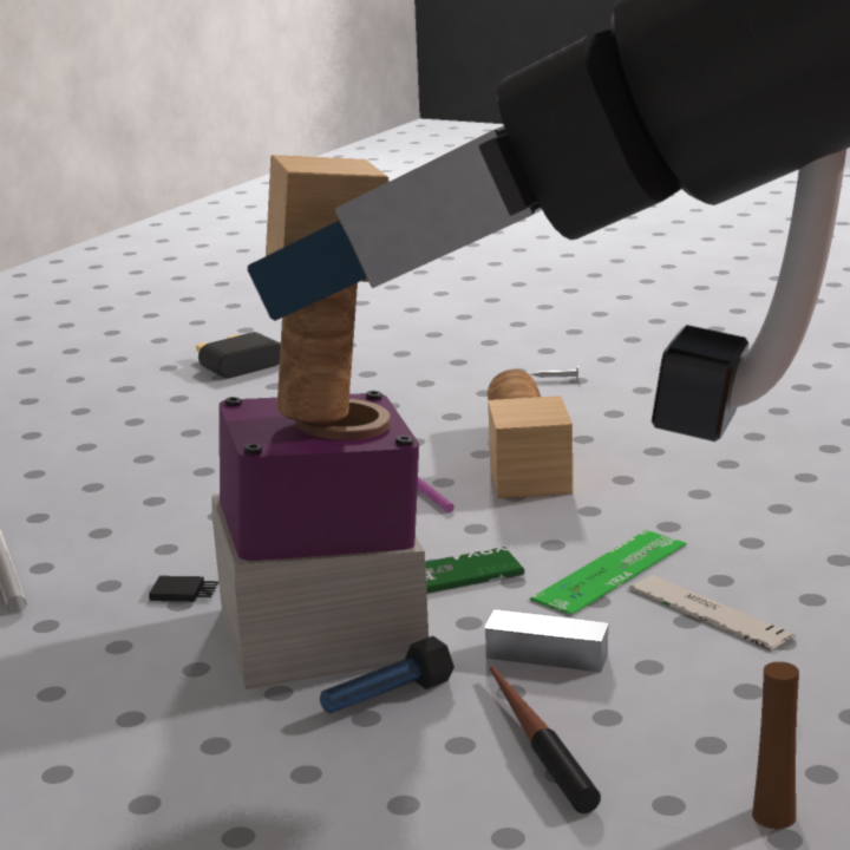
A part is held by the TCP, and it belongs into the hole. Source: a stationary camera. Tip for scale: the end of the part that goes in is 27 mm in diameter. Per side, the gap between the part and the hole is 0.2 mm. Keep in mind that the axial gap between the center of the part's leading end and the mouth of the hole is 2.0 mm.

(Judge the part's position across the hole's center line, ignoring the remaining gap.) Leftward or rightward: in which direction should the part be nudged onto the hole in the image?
Rightward
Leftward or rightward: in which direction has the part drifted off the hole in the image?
Leftward
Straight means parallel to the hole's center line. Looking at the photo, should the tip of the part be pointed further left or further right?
It should be pointed further right.
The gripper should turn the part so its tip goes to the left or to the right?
So the tip goes to the right.
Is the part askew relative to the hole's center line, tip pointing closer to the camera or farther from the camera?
Closer
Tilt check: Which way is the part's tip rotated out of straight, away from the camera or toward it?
The tip is rotated 2.1° toward the camera.
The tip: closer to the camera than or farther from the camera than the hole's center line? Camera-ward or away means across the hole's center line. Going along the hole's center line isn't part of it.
Closer
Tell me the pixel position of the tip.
[312, 412]
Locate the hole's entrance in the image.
[343, 414]
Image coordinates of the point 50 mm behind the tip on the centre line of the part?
[320, 283]
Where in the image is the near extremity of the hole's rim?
[343, 426]
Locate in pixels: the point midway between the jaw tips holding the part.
[306, 272]
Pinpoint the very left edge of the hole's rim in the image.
[307, 413]
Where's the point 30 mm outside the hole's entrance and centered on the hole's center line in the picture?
[345, 338]
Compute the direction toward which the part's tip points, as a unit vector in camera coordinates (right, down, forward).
[-0.08, 0.95, 0.31]
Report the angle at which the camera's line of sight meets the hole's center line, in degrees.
69.7°
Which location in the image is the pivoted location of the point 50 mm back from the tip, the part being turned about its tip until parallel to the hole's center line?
[314, 284]
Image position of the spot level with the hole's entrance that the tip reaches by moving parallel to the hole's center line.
[312, 417]
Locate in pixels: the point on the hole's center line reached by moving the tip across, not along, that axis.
[343, 409]
